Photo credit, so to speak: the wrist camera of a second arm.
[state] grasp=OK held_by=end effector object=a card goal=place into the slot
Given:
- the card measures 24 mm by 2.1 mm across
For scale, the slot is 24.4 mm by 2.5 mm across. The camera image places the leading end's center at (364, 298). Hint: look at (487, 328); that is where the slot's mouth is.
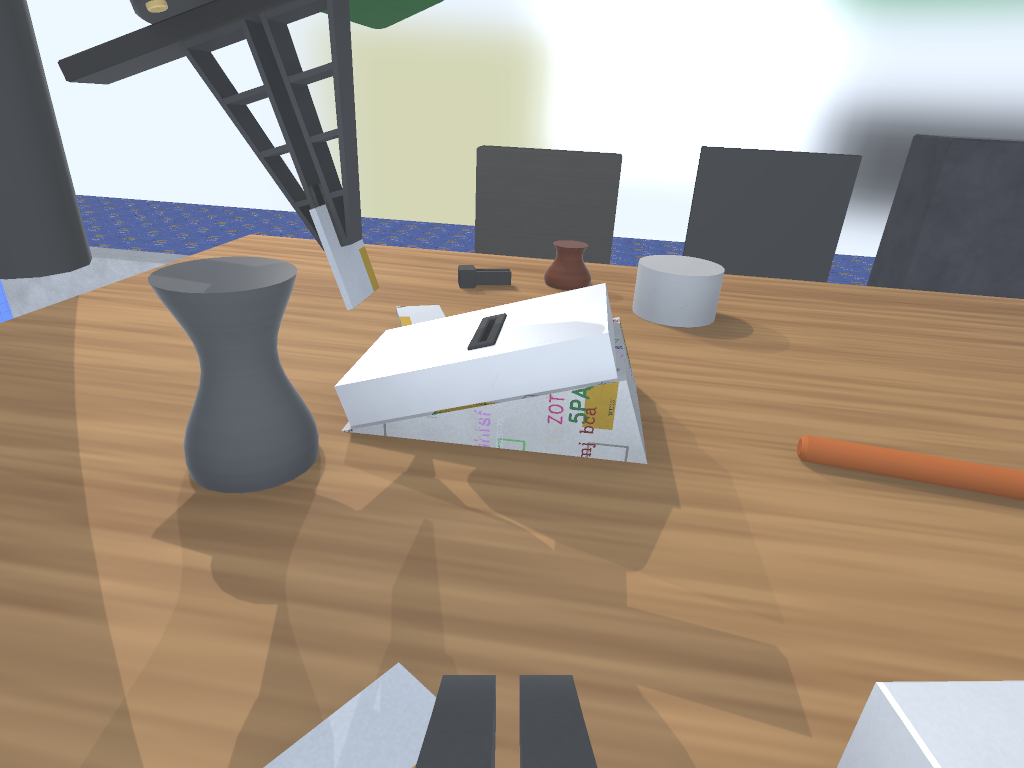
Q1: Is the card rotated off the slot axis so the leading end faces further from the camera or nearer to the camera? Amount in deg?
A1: 0°
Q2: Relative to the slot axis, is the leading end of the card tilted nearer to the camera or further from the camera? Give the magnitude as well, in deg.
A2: 0°
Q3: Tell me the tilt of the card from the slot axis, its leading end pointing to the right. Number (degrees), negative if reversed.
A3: 0
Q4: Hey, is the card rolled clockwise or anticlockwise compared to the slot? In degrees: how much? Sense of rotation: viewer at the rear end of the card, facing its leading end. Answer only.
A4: clockwise, 1°
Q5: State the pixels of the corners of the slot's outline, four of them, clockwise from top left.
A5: (489, 318), (495, 317), (485, 340), (478, 341)
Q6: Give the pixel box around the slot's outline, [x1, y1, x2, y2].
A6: [478, 317, 495, 341]
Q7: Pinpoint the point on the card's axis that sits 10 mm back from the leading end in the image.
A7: (353, 269)
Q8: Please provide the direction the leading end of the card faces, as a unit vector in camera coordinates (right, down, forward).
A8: [0.25, 0.89, 0.38]
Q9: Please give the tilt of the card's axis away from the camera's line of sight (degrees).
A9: 79°
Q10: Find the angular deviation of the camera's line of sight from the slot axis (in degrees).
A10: 73°
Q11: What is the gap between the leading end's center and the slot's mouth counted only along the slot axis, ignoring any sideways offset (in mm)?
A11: 24.3 mm
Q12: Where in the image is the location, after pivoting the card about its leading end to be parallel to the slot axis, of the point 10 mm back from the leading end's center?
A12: (353, 269)
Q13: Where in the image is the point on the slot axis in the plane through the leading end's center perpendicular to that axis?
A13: (469, 264)
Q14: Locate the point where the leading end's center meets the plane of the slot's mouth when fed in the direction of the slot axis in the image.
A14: (388, 363)
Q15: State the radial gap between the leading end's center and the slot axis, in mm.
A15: 37.7 mm
